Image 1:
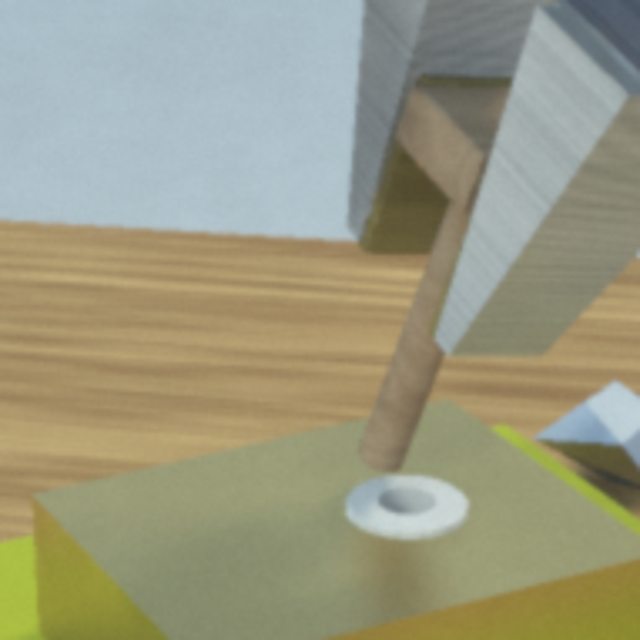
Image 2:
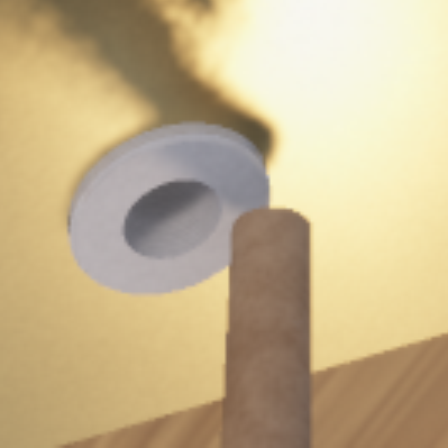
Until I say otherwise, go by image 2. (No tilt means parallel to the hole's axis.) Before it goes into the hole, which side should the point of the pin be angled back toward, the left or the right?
It should be angled back toward the left.

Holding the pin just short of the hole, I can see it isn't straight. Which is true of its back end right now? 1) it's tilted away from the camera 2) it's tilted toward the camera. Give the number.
1

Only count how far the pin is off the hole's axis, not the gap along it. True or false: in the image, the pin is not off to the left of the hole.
True
